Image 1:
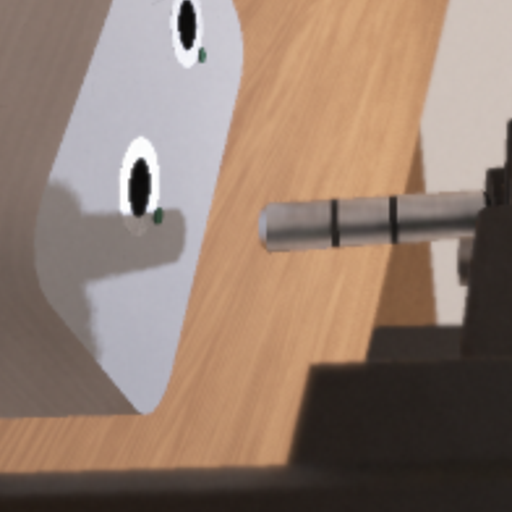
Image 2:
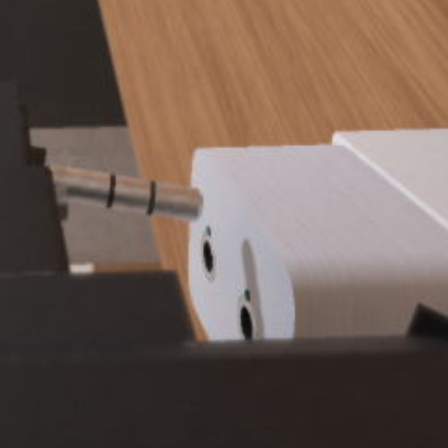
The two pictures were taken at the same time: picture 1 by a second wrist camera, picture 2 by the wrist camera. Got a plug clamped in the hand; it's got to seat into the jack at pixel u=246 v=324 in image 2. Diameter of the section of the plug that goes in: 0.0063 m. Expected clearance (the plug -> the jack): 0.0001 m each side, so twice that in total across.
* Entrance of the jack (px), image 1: (139, 187)
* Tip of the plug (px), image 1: (260, 228)
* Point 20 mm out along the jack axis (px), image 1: (319, 182)
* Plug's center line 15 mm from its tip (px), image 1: (377, 220)
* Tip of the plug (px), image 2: (200, 206)
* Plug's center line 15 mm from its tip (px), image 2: (120, 192)
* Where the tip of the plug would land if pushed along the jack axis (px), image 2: (240, 205)
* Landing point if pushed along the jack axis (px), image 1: (203, 229)

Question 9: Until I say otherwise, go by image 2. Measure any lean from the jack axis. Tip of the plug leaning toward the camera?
Yes

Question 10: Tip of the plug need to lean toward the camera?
No

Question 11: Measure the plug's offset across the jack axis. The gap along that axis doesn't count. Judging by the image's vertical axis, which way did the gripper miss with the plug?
Up

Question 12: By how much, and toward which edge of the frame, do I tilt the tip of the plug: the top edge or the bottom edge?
11.1° toward the top edge

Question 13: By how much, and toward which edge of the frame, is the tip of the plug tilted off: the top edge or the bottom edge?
11.1° toward the bottom edge

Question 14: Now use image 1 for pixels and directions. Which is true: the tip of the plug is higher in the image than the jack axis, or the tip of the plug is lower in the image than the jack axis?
Lower

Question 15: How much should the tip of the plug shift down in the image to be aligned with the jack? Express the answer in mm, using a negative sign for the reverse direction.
-5
